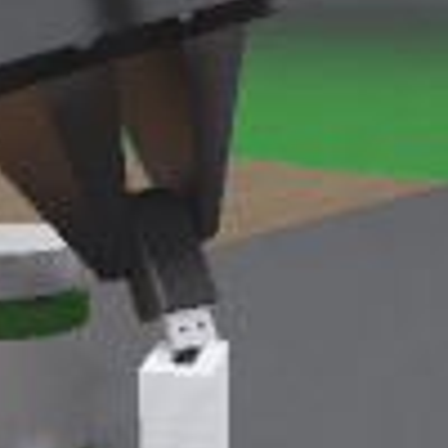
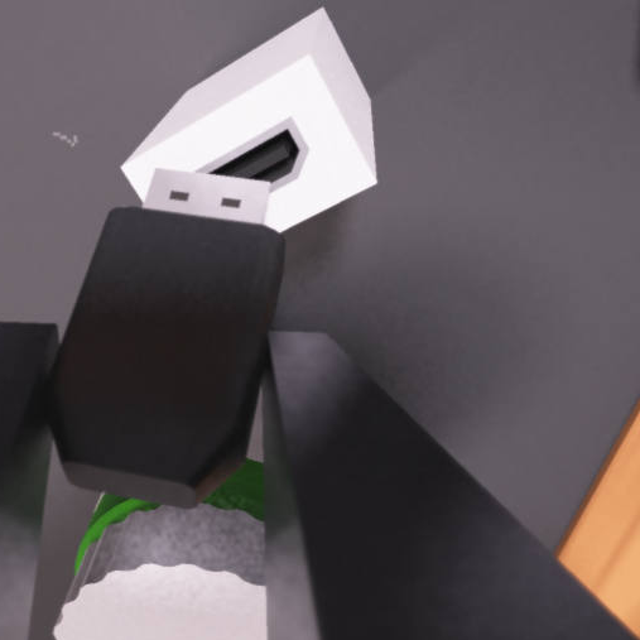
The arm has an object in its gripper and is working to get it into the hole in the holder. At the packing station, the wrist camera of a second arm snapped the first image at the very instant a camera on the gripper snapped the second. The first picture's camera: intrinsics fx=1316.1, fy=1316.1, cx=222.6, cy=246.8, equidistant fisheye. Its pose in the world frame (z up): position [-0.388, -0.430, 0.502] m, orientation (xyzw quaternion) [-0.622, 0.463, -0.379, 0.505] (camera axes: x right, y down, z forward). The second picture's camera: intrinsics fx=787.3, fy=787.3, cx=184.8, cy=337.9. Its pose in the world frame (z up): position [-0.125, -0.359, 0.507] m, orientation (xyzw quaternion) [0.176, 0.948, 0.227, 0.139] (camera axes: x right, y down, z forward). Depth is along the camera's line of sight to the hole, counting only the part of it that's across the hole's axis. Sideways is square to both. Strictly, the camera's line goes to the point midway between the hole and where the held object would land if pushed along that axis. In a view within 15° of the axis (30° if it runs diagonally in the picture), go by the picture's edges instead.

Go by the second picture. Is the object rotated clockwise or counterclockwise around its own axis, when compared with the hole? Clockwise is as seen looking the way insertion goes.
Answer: clockwise
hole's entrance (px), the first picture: [185, 356]
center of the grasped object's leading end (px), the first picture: [192, 347]
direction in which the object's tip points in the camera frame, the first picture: [0.32, 0.94, -0.16]
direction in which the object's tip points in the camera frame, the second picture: [0.22, -0.83, 0.52]
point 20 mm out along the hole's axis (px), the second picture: [221, 235]
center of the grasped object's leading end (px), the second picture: [212, 186]
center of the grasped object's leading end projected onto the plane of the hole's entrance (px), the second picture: [214, 183]
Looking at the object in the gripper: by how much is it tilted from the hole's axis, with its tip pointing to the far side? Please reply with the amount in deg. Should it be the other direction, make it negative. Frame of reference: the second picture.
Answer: -27
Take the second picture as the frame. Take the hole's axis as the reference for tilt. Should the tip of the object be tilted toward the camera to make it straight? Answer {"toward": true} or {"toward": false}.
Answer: {"toward": false}
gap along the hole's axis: 1.3 mm
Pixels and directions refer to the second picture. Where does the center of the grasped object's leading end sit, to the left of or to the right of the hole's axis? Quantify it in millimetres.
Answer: 3.1 mm left
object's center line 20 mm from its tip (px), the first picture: [166, 268]
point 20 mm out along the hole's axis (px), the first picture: [185, 274]
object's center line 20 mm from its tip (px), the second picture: [175, 319]
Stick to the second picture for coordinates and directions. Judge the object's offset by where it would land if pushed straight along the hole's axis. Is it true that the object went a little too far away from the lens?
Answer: Yes
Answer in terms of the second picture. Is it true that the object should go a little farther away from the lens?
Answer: No
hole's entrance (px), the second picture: [245, 174]
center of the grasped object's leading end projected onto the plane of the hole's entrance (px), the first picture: [192, 352]
